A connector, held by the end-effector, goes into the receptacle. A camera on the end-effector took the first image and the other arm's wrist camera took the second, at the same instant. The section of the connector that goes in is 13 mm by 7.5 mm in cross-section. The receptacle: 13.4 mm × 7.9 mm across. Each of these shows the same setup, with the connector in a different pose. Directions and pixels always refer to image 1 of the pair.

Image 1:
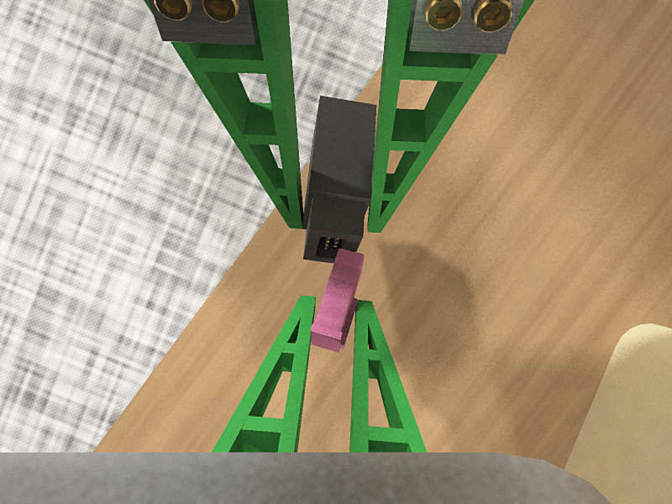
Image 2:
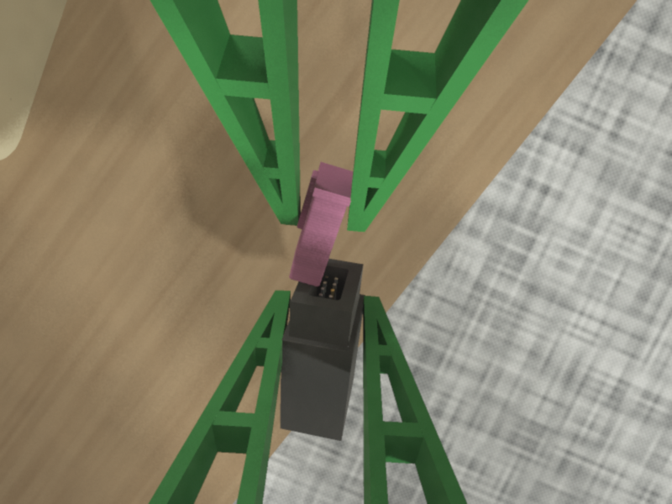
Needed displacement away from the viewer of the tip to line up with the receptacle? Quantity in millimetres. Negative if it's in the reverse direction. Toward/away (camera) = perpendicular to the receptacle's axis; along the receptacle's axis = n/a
-1.2
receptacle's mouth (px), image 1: [331, 248]

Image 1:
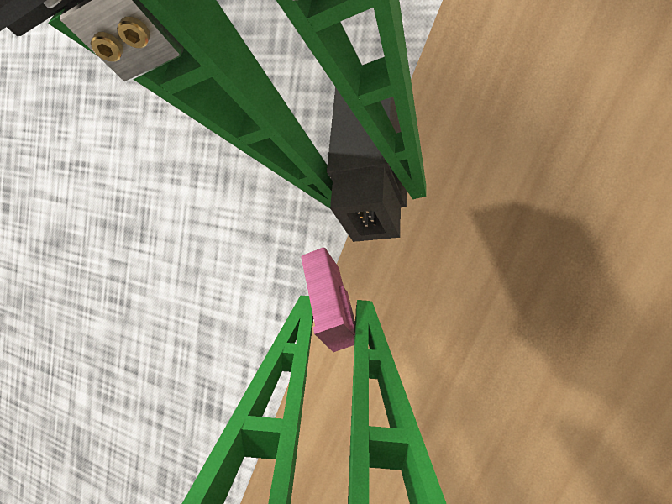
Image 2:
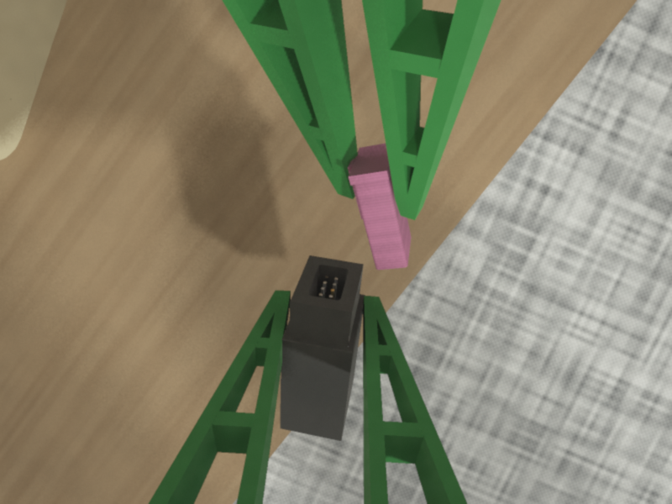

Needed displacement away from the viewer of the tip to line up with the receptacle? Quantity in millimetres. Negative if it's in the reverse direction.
-8.6
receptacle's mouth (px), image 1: [366, 223]

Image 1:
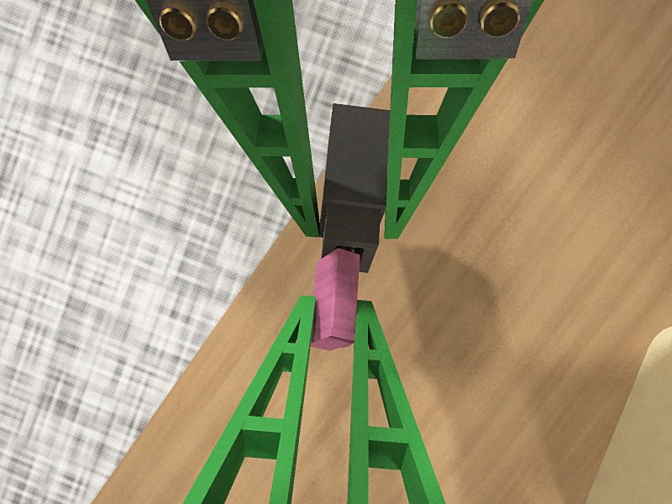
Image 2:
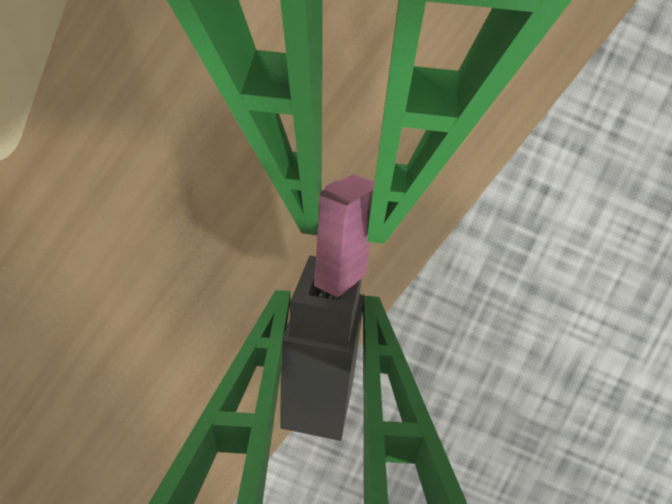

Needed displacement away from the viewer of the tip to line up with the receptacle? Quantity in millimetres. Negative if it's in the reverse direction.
-0.9
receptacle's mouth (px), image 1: [347, 256]

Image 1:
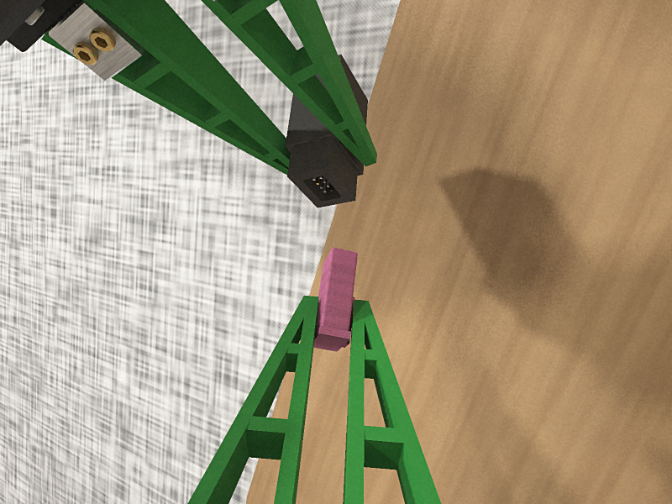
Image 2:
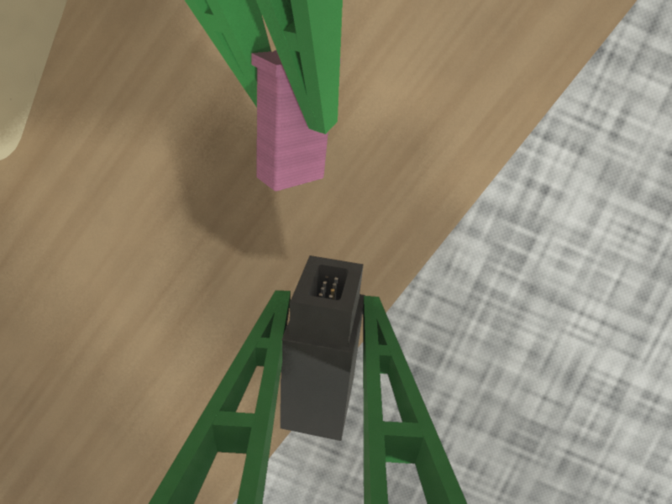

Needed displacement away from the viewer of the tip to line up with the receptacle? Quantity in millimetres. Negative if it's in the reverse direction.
7.1
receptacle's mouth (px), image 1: [322, 189]
